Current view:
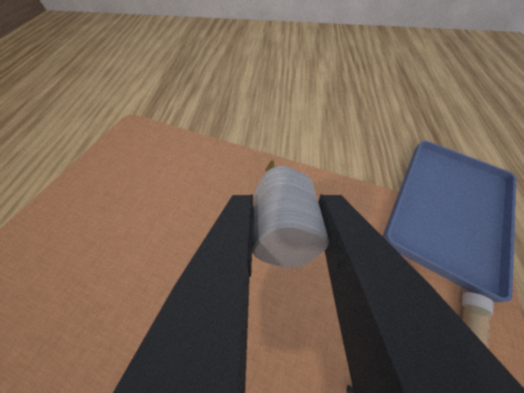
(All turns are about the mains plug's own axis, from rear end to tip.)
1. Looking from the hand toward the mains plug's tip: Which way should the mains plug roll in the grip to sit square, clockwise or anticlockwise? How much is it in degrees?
27° anticlockwise

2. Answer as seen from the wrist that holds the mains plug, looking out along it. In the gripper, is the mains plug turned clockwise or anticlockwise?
clockwise
